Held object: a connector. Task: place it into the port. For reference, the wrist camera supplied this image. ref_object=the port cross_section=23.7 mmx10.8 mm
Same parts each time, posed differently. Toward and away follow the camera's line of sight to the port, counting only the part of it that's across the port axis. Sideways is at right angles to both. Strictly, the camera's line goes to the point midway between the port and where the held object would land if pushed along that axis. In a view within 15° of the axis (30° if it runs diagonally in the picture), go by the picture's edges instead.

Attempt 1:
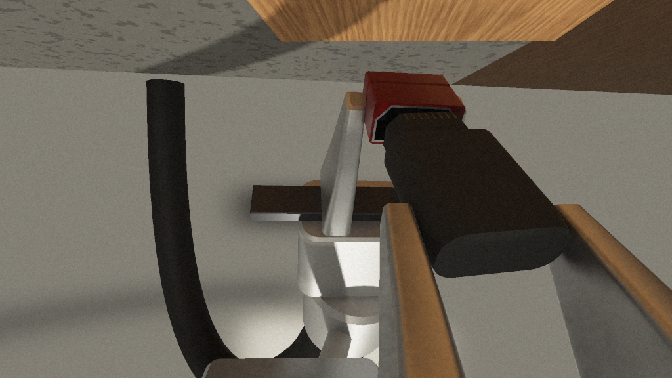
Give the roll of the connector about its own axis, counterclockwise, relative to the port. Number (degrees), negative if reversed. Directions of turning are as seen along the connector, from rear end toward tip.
2
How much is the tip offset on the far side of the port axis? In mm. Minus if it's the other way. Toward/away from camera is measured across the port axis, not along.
1
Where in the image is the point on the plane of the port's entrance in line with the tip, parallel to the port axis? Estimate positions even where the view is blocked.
[422, 125]

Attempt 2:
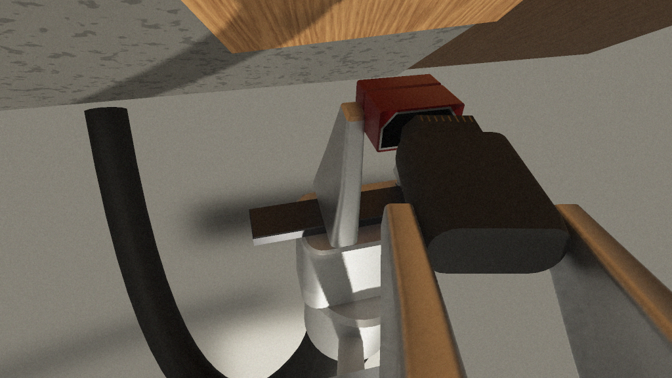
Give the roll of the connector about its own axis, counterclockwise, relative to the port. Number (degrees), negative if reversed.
0
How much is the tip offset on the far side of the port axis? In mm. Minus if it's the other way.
4
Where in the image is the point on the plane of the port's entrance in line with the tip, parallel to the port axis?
[436, 126]

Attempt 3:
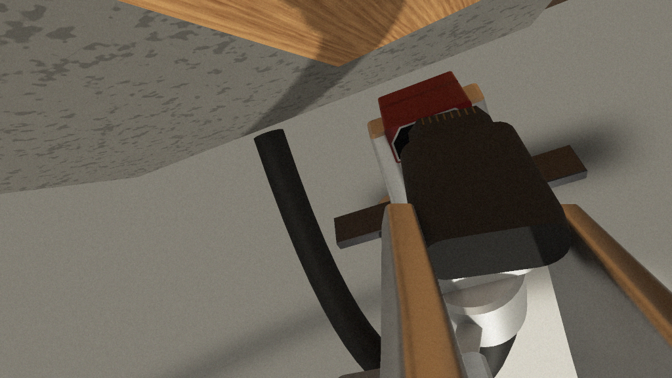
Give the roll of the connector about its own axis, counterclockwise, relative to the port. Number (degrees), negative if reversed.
-6
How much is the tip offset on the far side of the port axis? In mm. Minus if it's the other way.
-3
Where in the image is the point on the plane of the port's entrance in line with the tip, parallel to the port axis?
[444, 120]

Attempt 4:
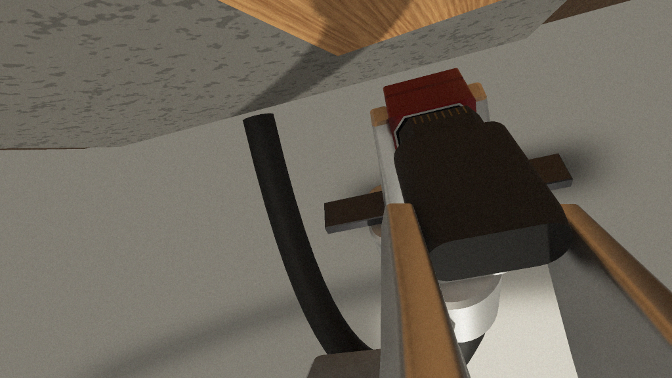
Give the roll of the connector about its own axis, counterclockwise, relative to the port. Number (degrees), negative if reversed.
-3
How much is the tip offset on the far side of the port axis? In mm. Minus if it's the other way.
-5
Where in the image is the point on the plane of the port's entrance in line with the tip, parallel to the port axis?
[433, 112]

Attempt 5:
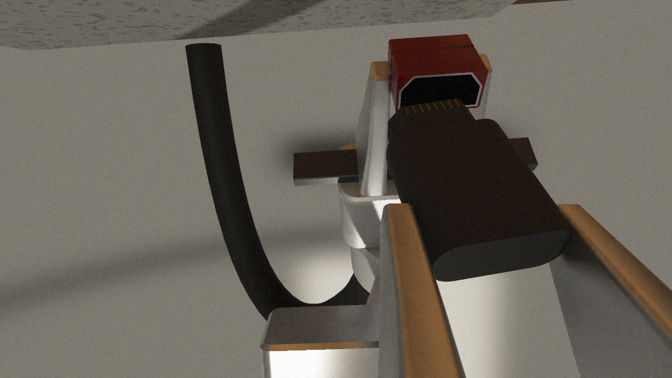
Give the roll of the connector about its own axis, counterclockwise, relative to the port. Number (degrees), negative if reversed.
1
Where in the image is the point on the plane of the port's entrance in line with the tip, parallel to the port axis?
[420, 94]

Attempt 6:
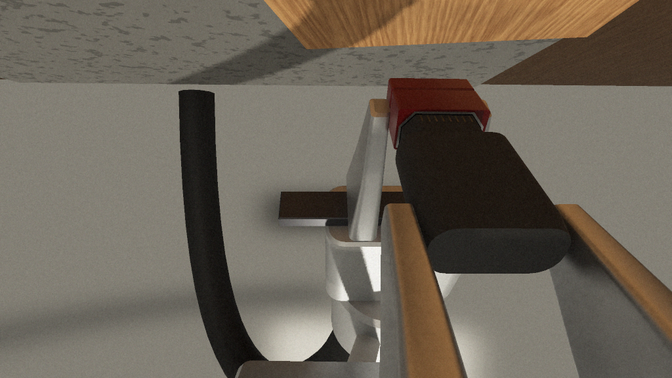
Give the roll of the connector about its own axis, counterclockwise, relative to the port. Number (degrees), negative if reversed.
0
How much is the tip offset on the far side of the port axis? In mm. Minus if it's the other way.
0
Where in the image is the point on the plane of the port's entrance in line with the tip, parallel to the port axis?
[440, 130]

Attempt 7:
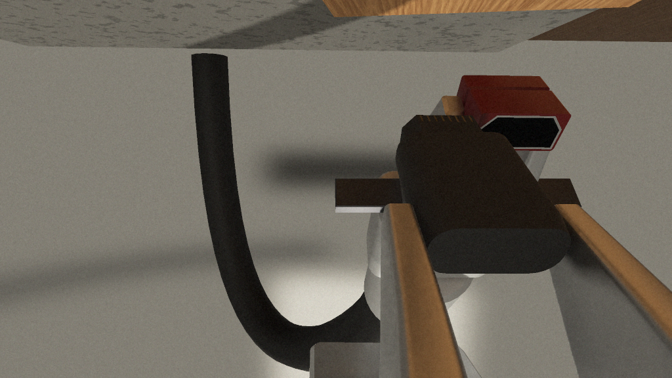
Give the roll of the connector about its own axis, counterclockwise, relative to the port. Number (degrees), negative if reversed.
0
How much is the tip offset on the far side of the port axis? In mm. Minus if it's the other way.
-14
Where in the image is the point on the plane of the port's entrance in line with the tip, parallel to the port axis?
[440, 129]

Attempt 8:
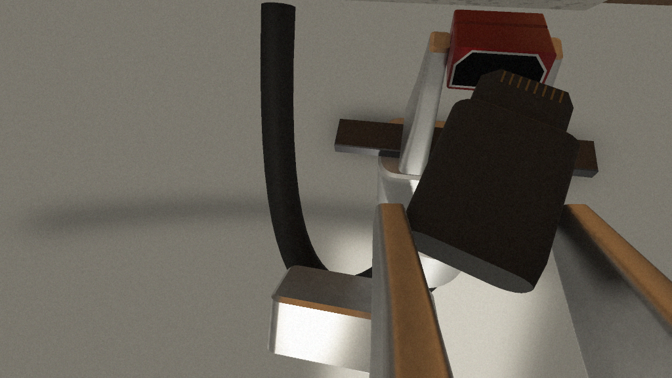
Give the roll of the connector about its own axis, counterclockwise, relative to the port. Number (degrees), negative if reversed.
-7
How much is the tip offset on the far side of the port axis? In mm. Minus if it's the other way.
-1
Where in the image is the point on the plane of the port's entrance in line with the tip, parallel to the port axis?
[518, 63]
